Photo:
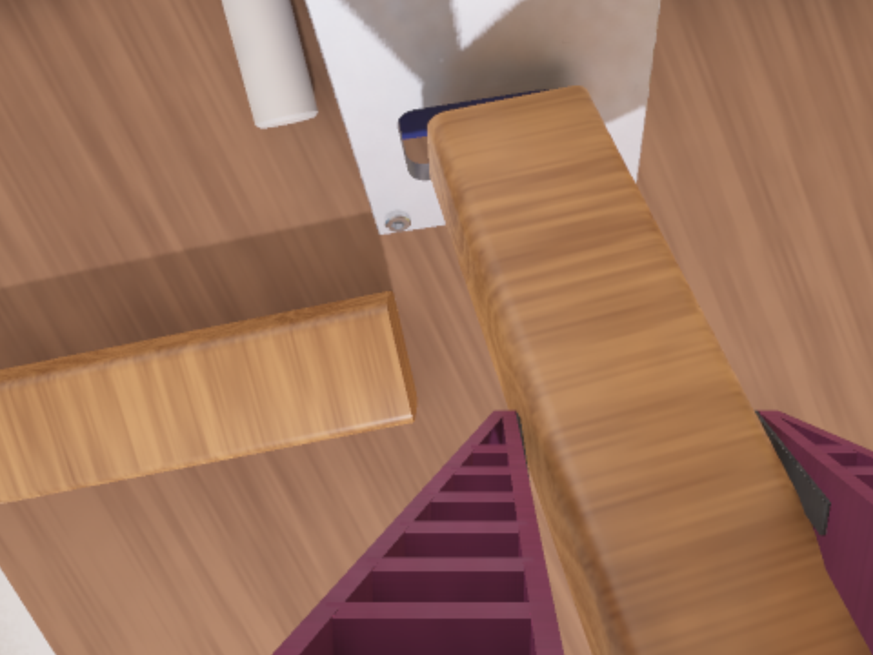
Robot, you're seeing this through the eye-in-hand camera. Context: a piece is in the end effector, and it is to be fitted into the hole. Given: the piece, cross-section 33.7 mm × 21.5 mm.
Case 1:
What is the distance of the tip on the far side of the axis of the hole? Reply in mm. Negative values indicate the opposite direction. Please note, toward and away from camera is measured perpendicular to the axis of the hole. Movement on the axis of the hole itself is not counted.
-5.4
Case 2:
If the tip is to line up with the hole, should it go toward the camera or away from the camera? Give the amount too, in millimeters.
Away, 5.4 mm
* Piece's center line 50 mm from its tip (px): [593, 340]
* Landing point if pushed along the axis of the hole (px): [502, 114]
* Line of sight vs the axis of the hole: 46°
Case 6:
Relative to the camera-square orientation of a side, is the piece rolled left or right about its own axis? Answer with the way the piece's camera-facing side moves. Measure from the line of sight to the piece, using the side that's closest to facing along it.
Right
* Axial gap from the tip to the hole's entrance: 6.7 mm
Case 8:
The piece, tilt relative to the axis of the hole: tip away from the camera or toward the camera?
Toward
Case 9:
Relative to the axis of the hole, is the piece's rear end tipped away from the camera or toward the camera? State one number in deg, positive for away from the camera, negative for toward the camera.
2
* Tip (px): [507, 137]
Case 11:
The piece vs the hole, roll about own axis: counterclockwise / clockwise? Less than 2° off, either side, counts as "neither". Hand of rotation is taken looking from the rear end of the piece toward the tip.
Clockwise
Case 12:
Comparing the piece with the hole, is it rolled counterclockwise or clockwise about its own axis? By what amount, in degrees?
Clockwise, 6°
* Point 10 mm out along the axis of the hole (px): [486, 172]
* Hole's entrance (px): [480, 137]
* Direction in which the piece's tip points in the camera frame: [-0.27, -0.81, 0.51]
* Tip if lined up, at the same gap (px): [484, 160]
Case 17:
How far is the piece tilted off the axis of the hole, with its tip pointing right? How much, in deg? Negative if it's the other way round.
-9
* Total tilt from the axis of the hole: 9°
